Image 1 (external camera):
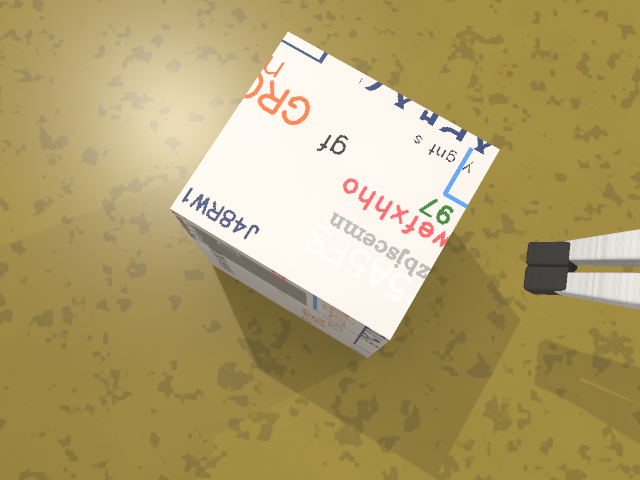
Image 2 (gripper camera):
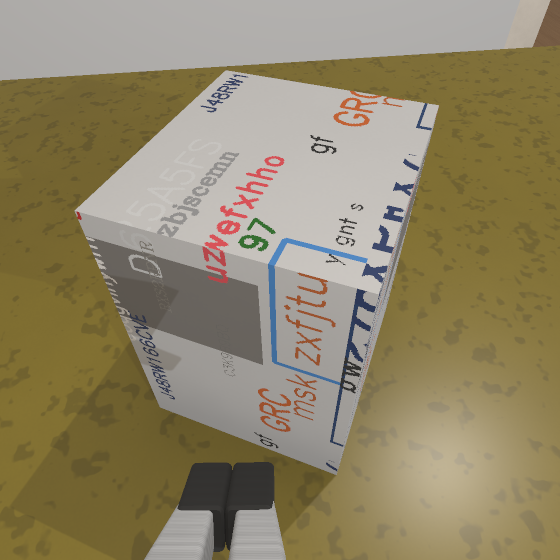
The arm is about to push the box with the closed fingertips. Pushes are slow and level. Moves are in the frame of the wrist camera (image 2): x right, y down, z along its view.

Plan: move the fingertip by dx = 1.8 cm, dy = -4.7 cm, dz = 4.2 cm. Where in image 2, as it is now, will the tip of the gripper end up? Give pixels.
(308, 259)

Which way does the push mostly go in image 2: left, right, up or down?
up

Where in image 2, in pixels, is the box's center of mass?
(281, 275)

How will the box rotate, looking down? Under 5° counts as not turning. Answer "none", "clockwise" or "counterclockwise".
counterclockwise

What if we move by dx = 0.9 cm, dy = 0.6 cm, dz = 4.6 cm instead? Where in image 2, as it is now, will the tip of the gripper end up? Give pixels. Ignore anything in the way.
(279, 435)

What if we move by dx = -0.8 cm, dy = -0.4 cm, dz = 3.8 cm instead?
(217, 409)

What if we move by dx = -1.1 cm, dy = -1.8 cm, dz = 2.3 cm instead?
(200, 369)
